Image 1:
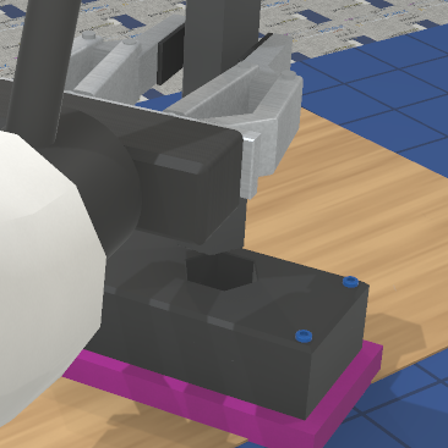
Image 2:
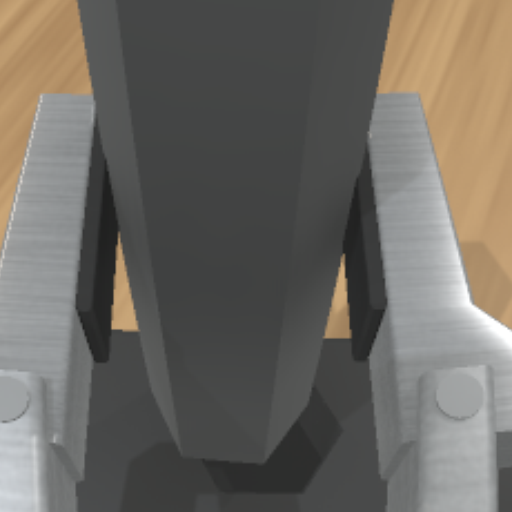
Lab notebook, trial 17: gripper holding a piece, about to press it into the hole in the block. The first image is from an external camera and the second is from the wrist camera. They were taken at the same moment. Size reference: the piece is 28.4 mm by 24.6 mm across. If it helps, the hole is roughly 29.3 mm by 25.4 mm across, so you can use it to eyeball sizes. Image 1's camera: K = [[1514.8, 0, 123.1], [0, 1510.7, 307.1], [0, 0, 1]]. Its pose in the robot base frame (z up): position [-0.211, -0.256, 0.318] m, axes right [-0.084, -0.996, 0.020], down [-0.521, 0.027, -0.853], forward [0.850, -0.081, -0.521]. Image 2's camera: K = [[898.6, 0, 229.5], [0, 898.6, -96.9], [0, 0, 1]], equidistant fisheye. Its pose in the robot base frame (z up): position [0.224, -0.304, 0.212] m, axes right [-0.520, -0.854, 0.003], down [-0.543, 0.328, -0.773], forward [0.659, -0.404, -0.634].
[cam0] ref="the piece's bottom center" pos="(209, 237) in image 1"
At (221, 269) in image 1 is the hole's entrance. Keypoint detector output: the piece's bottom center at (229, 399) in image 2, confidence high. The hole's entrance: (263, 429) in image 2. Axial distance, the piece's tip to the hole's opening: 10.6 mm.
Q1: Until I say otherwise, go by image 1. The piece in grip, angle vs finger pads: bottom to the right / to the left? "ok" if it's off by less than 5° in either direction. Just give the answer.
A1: ok

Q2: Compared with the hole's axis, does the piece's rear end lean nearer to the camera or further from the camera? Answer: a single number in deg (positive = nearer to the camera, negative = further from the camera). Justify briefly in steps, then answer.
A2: If it were straight, the piece would be seen about 61° from end-on
It's seen about 61° from end-on
Its rear end leans 61 - 61 = 0°
Answer: 0

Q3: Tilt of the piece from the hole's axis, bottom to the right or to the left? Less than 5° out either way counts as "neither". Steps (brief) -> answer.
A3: Bottom at (209, 237)
50 mm back along its center line: (216, 112)
If it were straight, that would be at (216, 112)
The difference has a component of 0.0 px to the left
At about 2.86 px/mm, that's 0.0 / 2.86 = 0.0 mm
Its rear end leans asin(0.0 / 50) = 0° that way
Answer: neither

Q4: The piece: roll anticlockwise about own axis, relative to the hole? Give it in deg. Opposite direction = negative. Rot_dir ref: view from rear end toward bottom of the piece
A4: -3

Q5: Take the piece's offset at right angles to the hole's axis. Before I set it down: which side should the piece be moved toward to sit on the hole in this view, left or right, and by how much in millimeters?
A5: Right, 4.9 millimeters

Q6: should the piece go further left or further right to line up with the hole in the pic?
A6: further right

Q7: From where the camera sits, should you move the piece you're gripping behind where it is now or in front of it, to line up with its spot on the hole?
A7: In front

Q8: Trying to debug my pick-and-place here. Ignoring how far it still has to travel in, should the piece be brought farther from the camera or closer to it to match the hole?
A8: Closer
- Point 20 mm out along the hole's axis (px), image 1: (224, 222)
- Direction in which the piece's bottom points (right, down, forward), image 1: [-0.02, 0.85, 0.52]
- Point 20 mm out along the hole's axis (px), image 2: (267, 396)
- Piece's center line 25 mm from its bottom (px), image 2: (229, 349)
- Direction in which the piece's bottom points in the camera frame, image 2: [0.00, 0.77, 0.63]
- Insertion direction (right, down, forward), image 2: [0.00, 0.77, 0.63]
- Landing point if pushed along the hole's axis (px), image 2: (229, 416)
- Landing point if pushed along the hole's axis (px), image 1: (208, 262)

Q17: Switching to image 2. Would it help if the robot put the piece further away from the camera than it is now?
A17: No

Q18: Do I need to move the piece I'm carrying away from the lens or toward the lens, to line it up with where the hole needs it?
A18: I need to move it toward the lens.

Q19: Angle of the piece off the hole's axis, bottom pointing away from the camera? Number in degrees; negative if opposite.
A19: 0

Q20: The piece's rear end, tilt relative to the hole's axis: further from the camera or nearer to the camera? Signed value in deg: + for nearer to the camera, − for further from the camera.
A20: 0
